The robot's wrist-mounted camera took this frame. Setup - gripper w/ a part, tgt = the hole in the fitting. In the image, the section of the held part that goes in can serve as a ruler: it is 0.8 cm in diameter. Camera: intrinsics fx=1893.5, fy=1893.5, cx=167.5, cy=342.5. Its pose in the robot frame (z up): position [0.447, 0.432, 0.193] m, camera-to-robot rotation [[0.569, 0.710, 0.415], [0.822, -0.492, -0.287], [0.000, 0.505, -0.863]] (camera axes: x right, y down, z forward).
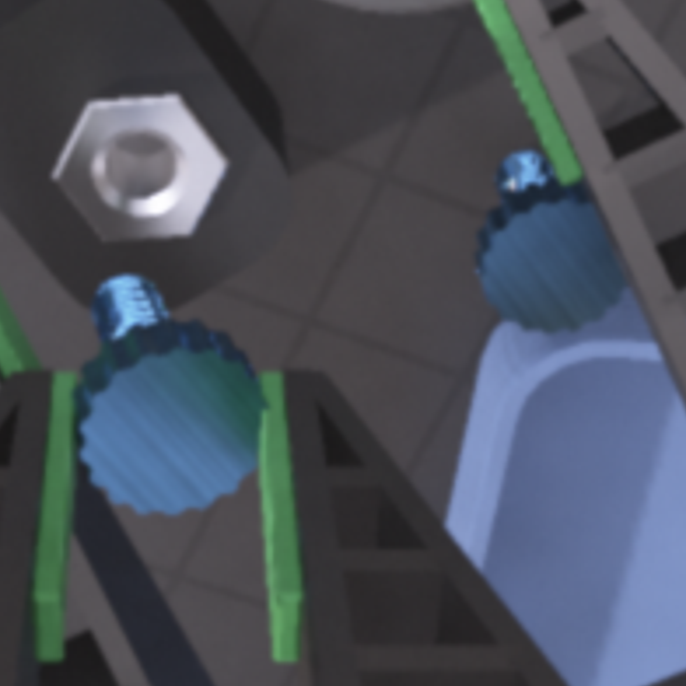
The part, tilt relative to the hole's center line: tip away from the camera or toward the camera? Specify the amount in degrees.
2° away
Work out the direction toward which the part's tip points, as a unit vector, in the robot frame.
[-0.10, -0.18, -0.98]
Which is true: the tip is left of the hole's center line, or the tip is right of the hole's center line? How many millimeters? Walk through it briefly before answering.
Tip at (125, 306), hole at (140, 171)
Gap along the axis ≈ 30.3 mm
Pushed straight in, it lands at (129, 187)
Its miss has a component of 10.6 px left
Scale that way ≈ 8.08 px/mm
Offset = 10.6 / 8.08 = 1.3 mm
=> 1.3 mm left
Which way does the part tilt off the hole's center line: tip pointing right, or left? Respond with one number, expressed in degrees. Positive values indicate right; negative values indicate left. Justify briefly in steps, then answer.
Tip at (125, 306)
20 mm back along its center line: (161, 397)
If it were straight, that would be at (121, 402)
The difference has a component of 40.3 px right
At about 9.89 px/mm, that's 40.3 / 9.89 = 4.1 mm
Its tail end leans asin(4.1 / 20) = 12° that way, so its tip points left
=> -12
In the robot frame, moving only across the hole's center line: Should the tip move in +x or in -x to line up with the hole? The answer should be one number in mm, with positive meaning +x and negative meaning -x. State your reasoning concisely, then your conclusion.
Move right ≈ 1.3 mm, along [0.60, 0.80, 0.00]
Move away from the camera ≈ -2.2 mm, along [0.80, -0.60, 0.00]
x: 1.3 × 0.6 + -2.2 × 0.8 = -1.0 mm
=> -1.0
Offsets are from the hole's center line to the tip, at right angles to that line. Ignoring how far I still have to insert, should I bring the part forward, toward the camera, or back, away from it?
I should bring it forward.
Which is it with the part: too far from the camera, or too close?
Too far from the camera, 2.2 mm.
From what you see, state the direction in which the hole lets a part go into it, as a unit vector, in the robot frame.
[0.00, 0.00, -1.00]
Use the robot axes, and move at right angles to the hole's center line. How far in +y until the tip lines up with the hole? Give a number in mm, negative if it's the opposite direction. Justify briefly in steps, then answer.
Move right ≈ 1.3 mm, along [0.60, 0.80, 0.00]
Move away from the camera ≈ -2.2 mm, along [0.80, -0.60, 0.00]
y: 1.3 × 0.8 + -2.2 × -0.6 = 2.4 mm
=> 2.4
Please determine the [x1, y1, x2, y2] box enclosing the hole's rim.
[104, 138, 177, 204]
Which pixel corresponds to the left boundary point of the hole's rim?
(104, 170)
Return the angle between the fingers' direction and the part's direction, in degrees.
12
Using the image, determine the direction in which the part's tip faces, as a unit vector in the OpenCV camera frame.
[-0.21, -0.48, 0.85]
